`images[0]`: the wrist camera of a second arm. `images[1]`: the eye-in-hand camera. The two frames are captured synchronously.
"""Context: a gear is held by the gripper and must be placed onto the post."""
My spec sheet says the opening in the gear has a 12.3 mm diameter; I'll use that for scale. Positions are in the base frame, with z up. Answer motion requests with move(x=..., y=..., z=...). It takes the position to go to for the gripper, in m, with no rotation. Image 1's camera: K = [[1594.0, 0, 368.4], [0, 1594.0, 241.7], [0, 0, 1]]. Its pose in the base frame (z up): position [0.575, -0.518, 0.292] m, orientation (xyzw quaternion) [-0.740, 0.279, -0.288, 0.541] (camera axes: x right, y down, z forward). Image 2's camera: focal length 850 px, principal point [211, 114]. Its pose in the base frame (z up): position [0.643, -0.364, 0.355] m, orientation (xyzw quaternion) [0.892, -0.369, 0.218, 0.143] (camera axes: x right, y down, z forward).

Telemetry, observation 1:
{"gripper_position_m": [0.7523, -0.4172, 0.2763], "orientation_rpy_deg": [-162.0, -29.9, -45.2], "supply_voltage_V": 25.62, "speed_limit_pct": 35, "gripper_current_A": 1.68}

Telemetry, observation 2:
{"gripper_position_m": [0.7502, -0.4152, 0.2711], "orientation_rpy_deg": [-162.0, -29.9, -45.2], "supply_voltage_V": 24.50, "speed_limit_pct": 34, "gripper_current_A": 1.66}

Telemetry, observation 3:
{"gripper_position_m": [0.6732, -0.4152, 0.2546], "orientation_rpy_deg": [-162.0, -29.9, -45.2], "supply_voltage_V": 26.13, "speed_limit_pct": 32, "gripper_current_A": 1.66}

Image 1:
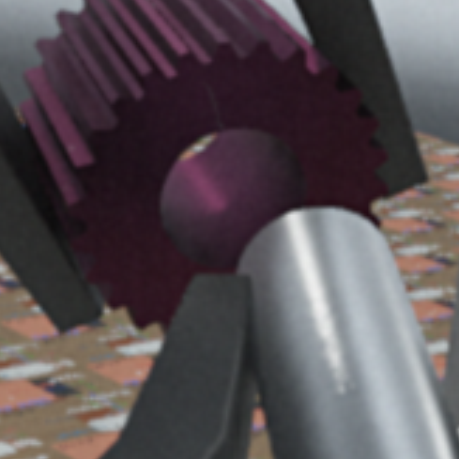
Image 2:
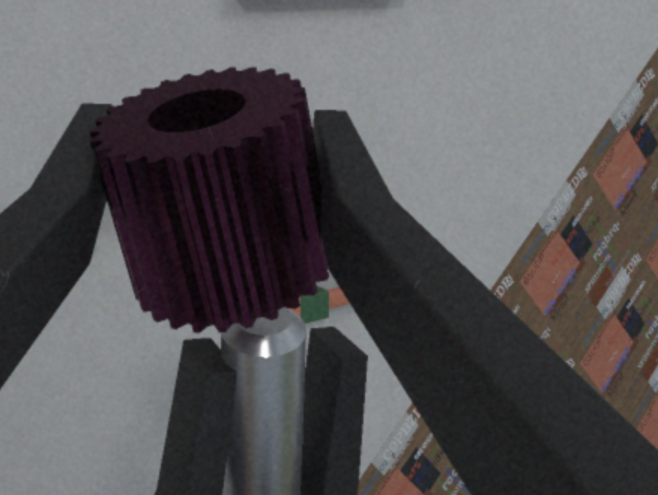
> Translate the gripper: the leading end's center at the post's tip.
move(x=0.6719, y=-0.4258, z=0.2523)
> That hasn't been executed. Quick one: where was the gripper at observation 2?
[0.7502, -0.4152, 0.2711]
